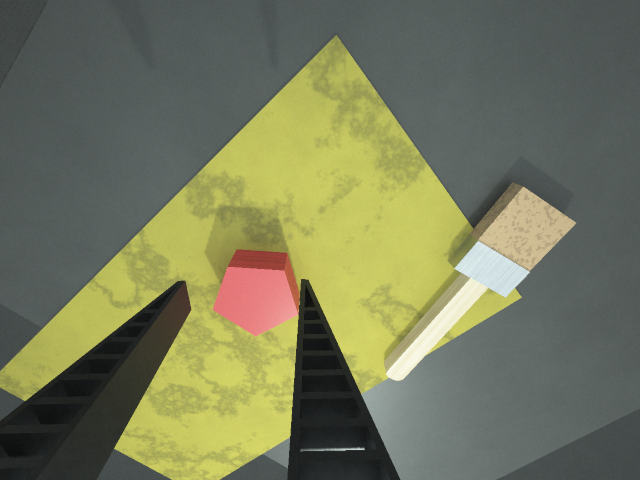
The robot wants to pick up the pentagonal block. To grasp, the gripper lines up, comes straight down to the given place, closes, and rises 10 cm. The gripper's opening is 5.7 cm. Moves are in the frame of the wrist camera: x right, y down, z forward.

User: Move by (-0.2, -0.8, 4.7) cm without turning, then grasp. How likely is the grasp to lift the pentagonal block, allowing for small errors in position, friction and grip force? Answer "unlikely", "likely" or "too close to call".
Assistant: unlikely
